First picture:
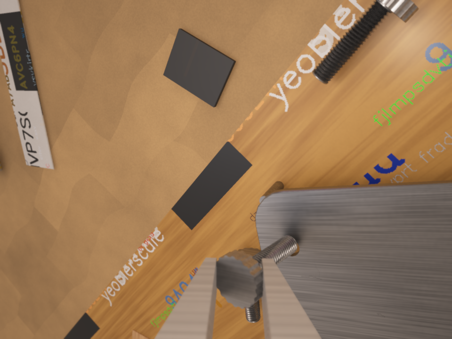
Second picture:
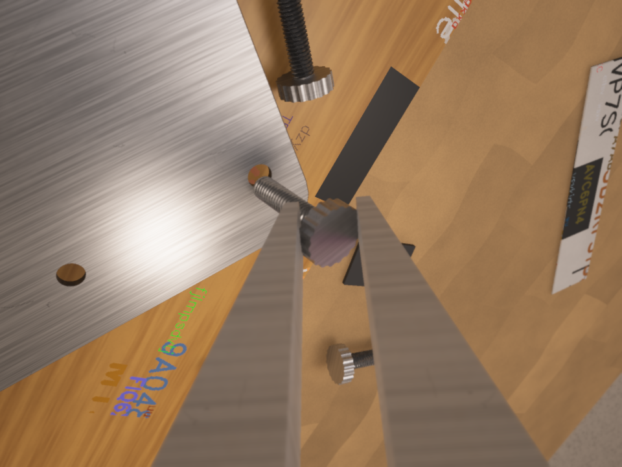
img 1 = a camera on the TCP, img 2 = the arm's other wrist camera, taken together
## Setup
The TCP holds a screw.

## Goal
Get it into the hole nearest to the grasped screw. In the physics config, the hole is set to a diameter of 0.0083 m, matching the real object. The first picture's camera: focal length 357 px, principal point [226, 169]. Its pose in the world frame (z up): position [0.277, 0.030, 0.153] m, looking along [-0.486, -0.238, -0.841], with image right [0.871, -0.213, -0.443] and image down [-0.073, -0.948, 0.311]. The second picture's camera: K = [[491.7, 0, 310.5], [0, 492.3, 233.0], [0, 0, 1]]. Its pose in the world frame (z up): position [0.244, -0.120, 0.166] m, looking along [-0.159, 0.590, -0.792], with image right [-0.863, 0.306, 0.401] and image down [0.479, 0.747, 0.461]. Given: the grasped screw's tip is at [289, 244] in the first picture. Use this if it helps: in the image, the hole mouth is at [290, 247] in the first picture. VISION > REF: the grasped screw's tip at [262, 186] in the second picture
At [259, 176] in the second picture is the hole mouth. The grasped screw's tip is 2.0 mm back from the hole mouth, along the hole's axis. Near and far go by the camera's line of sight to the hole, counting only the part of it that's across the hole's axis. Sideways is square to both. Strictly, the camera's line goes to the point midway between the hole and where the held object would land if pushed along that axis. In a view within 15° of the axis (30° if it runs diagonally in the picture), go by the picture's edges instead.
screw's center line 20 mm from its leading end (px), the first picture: [262, 262]
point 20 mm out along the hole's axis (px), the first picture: [274, 273]
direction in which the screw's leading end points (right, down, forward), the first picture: [0.64, -0.20, 0.74]
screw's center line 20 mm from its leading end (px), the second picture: [299, 211]
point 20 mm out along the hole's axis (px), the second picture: [281, 201]
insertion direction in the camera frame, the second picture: [-0.40, -0.46, 0.79]
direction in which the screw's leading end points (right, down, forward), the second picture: [-0.61, -0.44, 0.66]
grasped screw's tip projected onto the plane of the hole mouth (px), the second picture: [260, 184]
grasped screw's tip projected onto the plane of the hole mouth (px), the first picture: [290, 241]
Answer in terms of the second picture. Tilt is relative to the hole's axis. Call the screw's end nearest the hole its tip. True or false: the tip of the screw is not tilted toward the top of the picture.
False
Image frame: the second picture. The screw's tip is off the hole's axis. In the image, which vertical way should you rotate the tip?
Down
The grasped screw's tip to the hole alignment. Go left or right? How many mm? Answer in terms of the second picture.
left, 0.1 mm
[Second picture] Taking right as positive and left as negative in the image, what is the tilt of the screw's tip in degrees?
-14°
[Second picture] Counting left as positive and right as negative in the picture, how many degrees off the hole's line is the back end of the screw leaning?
-14°
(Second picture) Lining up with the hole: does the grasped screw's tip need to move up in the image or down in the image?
up
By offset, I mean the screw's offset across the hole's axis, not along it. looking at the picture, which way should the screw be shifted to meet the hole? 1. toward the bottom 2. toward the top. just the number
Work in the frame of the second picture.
2
